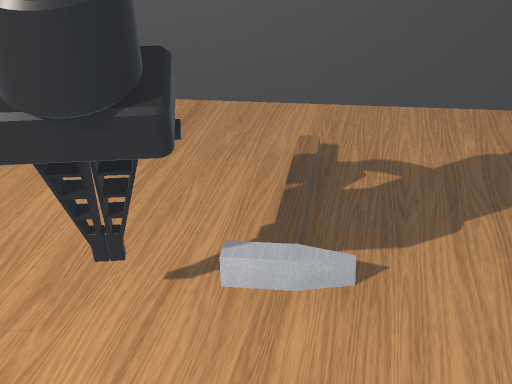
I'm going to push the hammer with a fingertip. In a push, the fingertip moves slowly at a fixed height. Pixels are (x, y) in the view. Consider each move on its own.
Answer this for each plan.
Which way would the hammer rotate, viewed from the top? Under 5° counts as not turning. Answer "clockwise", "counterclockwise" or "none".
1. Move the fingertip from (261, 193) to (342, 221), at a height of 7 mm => clockwise
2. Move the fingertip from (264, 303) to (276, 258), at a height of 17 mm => none
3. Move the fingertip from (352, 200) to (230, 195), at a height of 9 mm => counterclockwise
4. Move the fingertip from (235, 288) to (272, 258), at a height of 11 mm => none
